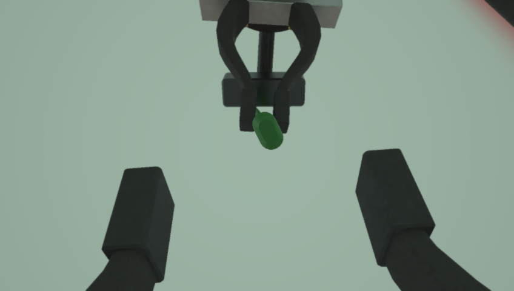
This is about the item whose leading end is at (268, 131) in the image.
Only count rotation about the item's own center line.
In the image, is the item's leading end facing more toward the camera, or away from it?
Toward
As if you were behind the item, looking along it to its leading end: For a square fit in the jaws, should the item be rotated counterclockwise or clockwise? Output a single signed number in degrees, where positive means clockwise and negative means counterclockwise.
-30
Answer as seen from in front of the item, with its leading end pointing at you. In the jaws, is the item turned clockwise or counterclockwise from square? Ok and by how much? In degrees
Counterclockwise, 30 degrees
